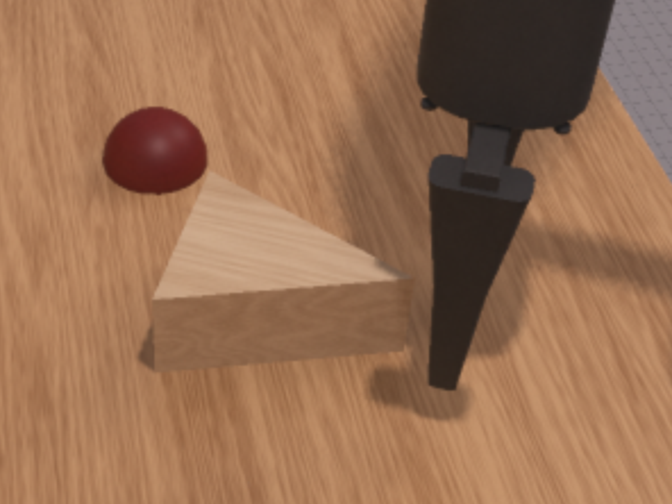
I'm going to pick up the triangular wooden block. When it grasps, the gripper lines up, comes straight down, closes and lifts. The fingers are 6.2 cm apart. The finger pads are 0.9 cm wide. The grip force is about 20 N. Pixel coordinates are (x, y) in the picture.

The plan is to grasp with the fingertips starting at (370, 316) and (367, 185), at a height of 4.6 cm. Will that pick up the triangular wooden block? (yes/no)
no
